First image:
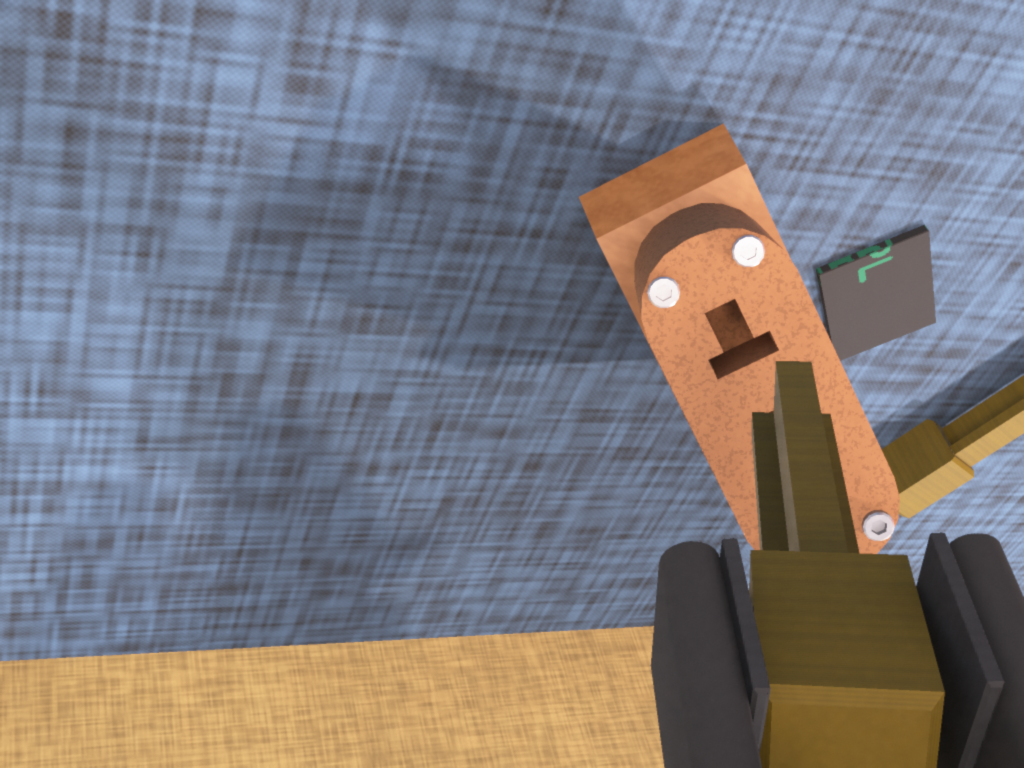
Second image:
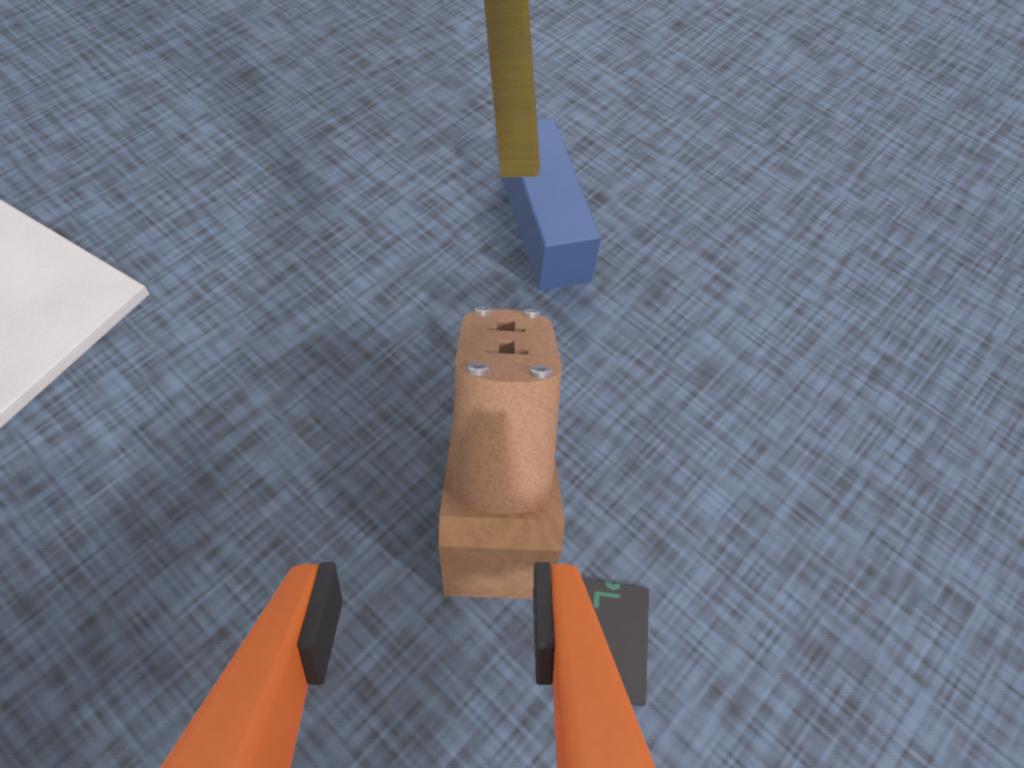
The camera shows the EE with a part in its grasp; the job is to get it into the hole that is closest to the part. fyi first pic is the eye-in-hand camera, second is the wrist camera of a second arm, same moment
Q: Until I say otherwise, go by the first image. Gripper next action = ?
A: Swing the part's rear end 5 degrees right and 9 degrees up in the image, pivoting on its tip. Turn it 26 degrees counterclockwise, as seen from its rear end. Shift the part 3 mm left and 1 mm down in the image. Then push it straight in.
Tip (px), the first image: [791, 396]
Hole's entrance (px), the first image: [734, 335]
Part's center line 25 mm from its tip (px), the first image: [805, 492]
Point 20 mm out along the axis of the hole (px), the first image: [749, 366]
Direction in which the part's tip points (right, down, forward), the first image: [0.13, -0.40, 0.91]
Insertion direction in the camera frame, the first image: [0.05, -0.25, 0.97]
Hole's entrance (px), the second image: [506, 325]
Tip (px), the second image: [525, 172]
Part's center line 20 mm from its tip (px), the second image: [518, 89]
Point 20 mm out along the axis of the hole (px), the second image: [509, 253]
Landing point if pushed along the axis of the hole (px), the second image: [516, 326]
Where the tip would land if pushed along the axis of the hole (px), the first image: [751, 328]
